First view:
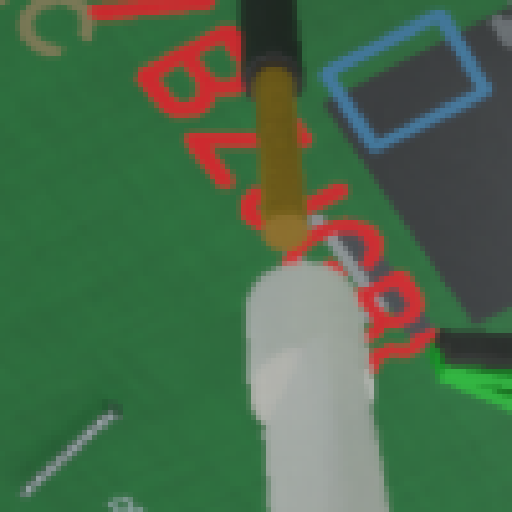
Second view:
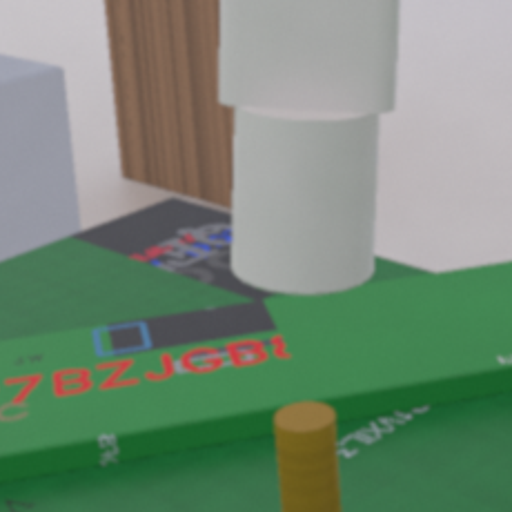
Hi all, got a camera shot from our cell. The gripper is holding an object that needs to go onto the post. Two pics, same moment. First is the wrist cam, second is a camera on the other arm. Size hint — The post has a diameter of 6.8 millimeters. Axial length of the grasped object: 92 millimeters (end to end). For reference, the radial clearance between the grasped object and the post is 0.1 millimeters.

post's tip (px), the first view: (286, 232)
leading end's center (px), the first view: (302, 308)
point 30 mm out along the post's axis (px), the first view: (299, 373)
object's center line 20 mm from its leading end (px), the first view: (313, 400)
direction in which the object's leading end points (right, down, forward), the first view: [-0.10, -0.45, 0.89]
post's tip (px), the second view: (304, 416)
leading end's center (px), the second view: (302, 269)
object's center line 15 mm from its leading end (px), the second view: (306, 136)
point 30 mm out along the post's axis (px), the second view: (285, 162)
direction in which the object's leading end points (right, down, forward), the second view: [-0.03, 0.98, 0.18]
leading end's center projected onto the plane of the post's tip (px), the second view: (313, 419)
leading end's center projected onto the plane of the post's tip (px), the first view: (294, 228)

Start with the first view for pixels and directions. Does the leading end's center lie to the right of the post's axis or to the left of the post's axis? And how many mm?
right, 1.2 mm

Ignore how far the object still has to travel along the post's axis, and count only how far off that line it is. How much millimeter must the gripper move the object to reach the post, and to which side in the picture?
1.2 mm to the left

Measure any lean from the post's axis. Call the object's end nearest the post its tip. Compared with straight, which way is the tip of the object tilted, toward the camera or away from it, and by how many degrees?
Away from the camera, 6°

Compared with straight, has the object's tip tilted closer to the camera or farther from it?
Farther from the camera.

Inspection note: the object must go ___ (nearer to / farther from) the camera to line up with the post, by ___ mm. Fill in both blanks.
Farther from, 0.7 mm

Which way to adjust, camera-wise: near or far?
Far.

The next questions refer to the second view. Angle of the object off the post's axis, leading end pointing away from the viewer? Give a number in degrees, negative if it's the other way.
-1

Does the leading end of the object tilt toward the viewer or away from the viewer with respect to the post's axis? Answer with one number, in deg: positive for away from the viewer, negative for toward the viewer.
-1
